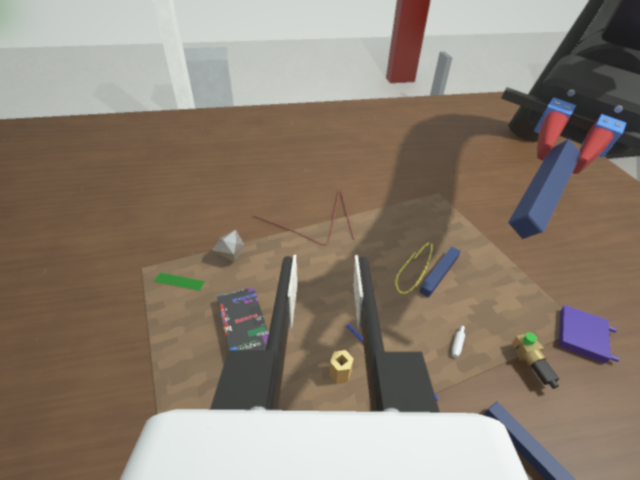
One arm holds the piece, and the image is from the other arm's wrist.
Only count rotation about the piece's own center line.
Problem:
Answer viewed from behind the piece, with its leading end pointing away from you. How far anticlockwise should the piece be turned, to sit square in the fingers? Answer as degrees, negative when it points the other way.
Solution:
-29
